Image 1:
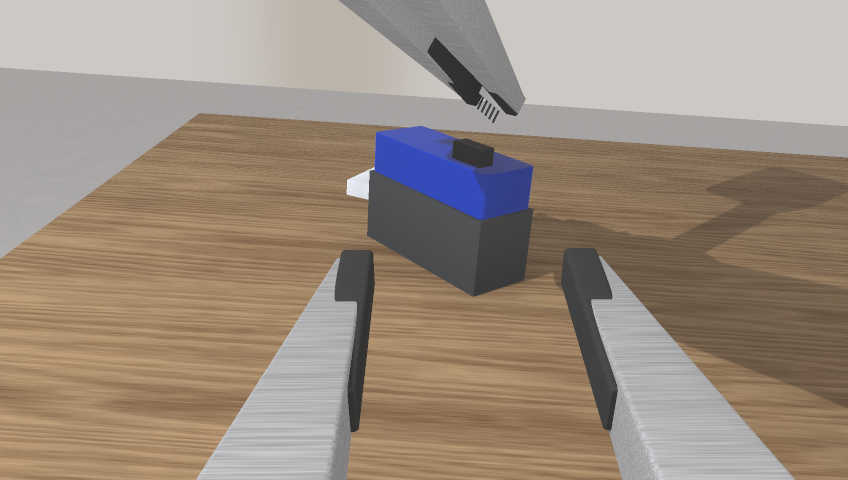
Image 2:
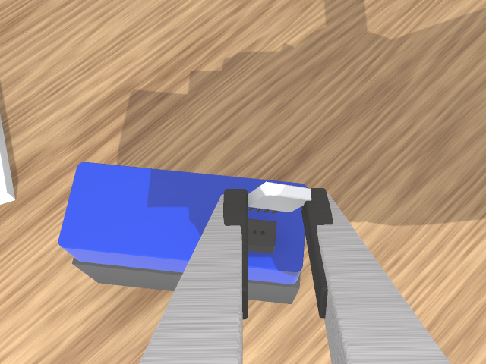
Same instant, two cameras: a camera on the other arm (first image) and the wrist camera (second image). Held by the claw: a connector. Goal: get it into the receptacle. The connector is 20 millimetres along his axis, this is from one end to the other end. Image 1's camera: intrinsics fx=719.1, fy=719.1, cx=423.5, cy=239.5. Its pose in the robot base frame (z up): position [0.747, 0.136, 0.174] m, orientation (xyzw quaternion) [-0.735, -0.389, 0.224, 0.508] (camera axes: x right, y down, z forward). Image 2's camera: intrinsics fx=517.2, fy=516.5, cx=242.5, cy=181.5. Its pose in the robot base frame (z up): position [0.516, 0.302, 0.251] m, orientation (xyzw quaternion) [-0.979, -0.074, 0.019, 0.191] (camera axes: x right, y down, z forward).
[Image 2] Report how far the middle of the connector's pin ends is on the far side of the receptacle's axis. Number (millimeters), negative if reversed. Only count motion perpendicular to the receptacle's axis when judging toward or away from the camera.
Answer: 2.4
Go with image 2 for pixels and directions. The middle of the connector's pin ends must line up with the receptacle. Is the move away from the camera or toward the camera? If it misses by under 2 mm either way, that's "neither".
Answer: Toward
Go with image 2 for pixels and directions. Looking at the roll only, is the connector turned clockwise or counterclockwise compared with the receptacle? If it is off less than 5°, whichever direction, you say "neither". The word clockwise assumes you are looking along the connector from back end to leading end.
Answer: Counterclockwise
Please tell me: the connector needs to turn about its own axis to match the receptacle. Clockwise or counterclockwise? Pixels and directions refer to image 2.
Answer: Clockwise
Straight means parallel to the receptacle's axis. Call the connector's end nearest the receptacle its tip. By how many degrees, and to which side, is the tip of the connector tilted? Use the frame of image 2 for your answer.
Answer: 24° to the left
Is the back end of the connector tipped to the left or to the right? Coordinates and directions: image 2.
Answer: right
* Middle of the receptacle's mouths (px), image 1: (473, 143)
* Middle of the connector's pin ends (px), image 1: (485, 115)
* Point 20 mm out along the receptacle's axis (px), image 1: (477, 100)
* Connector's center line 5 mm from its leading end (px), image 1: (489, 106)
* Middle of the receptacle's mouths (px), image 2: (246, 231)
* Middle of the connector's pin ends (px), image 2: (257, 210)
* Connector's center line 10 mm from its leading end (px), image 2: (273, 201)
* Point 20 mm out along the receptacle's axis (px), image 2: (246, 210)
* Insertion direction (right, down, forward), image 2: [0.01, 0.38, 0.93]
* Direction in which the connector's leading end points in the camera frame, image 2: [-0.41, 0.31, 0.86]
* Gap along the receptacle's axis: 13.6 mm
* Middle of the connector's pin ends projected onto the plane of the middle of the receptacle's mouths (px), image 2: (257, 224)
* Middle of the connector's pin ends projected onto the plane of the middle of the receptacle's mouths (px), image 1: (482, 144)
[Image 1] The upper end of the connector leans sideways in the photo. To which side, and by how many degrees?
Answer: Right, 17°
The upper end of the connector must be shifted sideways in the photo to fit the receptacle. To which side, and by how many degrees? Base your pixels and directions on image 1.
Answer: Left, 17°
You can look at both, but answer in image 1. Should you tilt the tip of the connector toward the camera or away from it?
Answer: toward
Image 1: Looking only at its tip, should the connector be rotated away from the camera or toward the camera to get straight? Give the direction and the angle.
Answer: Toward the camera, 18°
